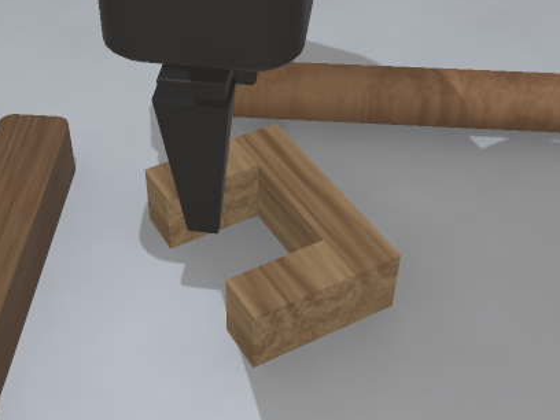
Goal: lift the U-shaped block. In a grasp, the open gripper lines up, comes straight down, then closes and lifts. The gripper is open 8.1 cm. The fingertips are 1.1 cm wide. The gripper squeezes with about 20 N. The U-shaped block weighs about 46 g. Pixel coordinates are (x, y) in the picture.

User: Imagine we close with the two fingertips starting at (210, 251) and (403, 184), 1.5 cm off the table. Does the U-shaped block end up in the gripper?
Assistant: Yes
